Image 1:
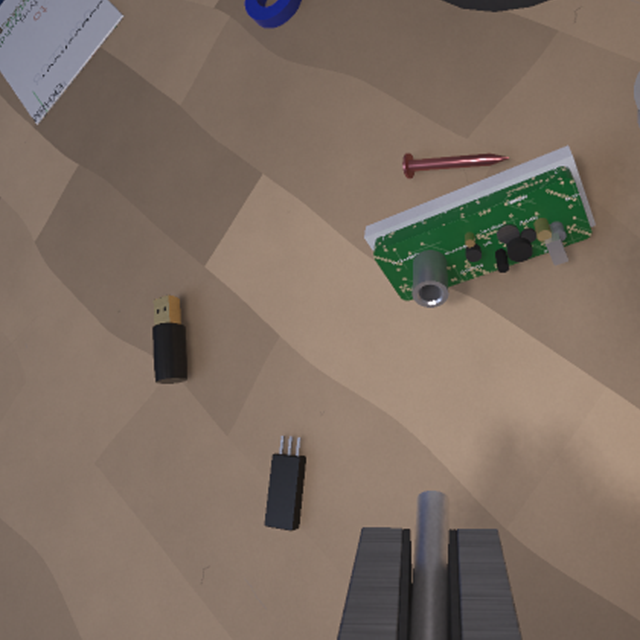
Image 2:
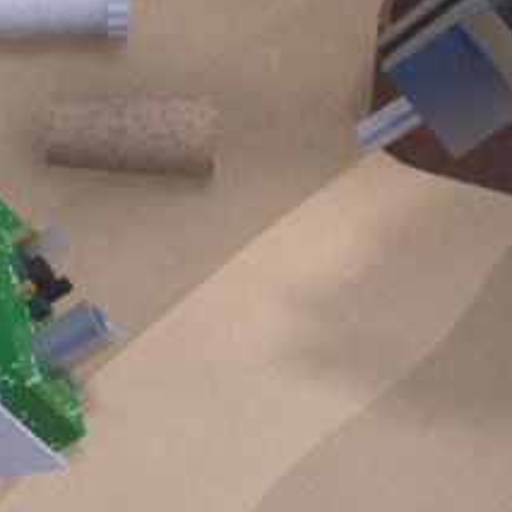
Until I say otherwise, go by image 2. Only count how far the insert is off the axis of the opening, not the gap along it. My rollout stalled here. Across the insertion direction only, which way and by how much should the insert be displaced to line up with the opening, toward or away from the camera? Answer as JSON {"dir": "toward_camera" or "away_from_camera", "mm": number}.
{"dir": "away_from_camera", "mm": 1}

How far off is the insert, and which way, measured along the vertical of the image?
3 mm toward the top

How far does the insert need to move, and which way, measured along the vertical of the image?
3 mm toward the bottom
